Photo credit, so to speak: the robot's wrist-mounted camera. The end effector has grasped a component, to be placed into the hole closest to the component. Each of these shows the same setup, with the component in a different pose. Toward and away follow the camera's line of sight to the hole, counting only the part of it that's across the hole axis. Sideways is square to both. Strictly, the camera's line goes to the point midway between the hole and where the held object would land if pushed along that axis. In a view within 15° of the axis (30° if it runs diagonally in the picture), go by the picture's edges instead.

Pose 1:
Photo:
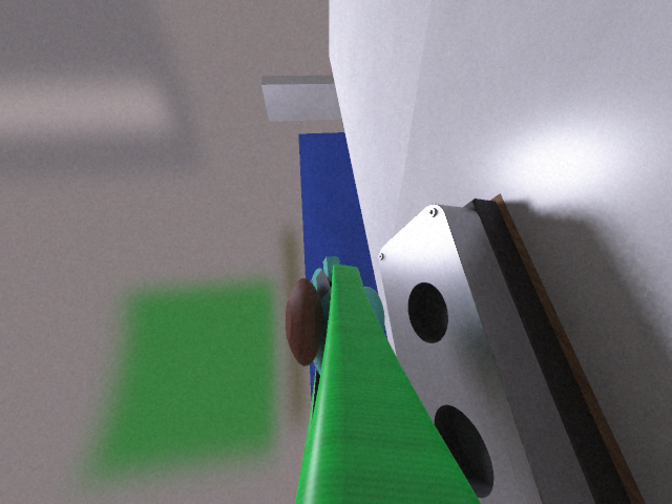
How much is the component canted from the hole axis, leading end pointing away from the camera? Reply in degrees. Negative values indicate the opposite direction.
0
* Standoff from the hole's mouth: 25 mm

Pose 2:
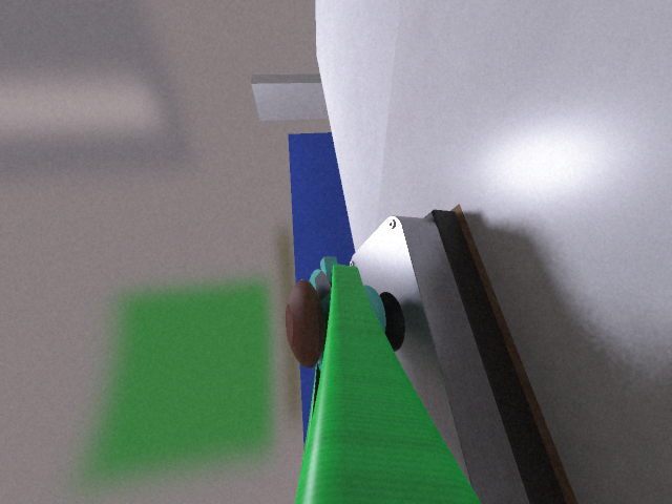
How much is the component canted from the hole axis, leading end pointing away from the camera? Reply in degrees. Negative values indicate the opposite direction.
1
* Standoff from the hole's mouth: 10 mm

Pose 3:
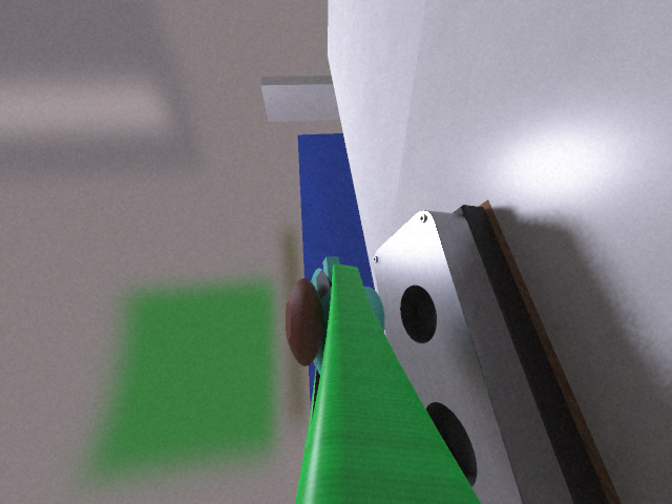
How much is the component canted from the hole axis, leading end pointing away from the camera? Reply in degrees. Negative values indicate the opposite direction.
0
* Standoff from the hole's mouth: 24 mm

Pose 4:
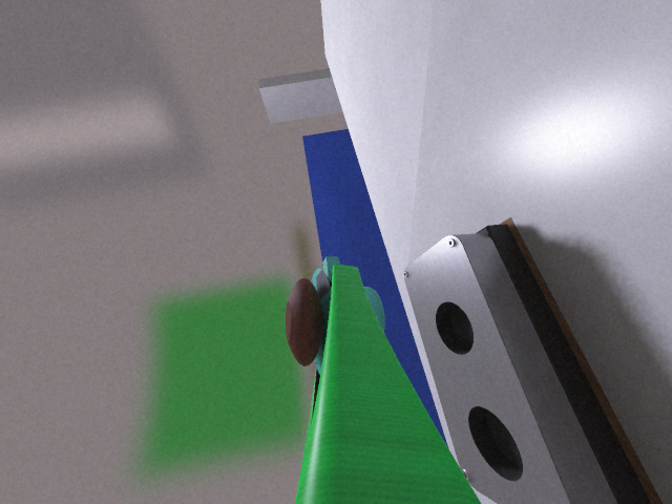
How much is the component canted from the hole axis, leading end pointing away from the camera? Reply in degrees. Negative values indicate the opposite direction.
5
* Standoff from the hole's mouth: 50 mm

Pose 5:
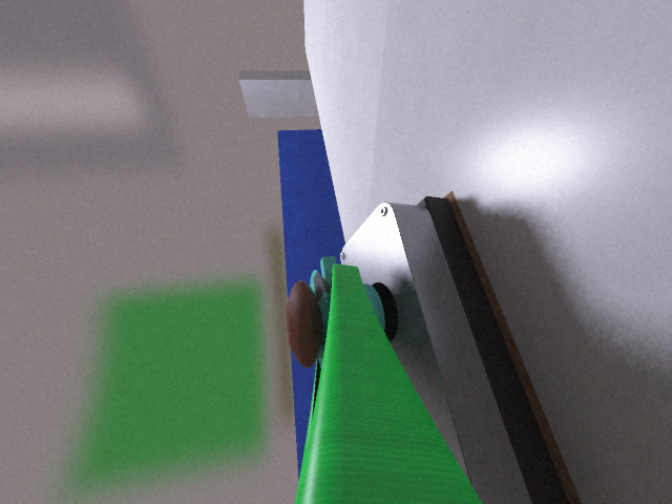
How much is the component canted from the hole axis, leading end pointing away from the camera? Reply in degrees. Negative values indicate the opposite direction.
-6
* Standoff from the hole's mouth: 5 mm
